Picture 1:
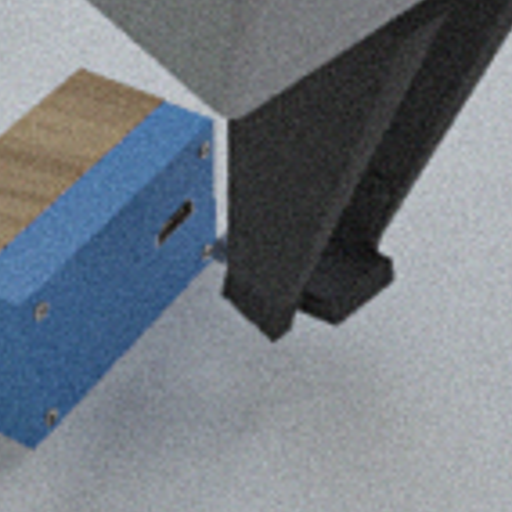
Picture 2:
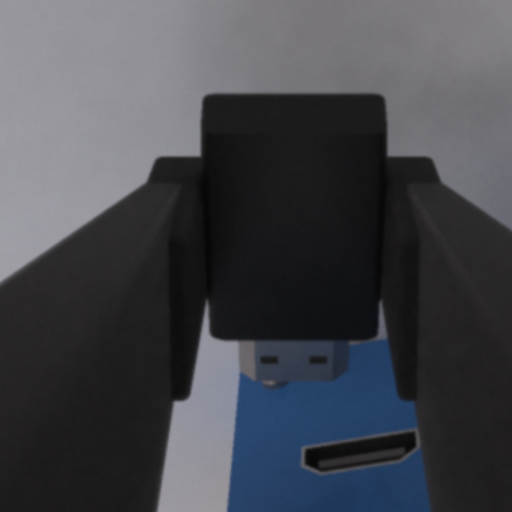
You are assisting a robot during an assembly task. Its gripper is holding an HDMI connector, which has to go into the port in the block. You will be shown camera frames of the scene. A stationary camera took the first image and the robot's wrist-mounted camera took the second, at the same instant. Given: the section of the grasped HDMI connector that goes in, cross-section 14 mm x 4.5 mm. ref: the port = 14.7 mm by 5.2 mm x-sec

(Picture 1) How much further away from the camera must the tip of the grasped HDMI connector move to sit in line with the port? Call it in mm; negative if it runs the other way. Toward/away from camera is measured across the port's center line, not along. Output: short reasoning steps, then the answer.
Picture 1: tip at (231, 236), port at (175, 220)
Picture 2: tip at (293, 369), port at (360, 453)
Let g be the gap along the axis, d the offset away from picture 1's camera, and s the offset downward in picture 1
s ≈ -1.5 mm
In picture 1 it looks 13.6 mm out along the axis: 0.9 g + 0.44 d = 13.6
In picture 2 it looks -5.6 mm across the axis (right is positive): -0.58 d + 0.81 s = -5.6
Solving: g = 11.4 mm, d = 7.6 mm
Final answer: -7.6
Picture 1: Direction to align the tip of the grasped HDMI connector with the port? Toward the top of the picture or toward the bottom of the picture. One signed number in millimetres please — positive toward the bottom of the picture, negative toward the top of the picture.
1.5
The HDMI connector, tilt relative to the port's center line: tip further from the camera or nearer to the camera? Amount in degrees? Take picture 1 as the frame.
further, 18 degrees
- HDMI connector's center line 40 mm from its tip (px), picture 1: (356, 288)
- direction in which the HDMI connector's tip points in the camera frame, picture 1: [-0.73, -0.20, 0.66]
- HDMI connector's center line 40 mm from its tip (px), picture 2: (293, 128)
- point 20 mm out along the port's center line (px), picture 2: (327, 327)
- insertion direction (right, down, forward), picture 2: [0.22, 0.87, 0.44]
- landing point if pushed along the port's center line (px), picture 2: (313, 438)
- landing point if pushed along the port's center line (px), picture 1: (190, 220)
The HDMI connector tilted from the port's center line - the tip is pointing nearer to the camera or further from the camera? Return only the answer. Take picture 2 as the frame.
further
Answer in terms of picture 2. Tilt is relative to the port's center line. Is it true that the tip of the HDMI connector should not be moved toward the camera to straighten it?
No
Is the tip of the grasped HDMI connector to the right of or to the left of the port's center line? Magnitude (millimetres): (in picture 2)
left, 5.5 mm
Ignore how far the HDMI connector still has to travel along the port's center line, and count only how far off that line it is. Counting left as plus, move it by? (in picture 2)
-5.5 mm
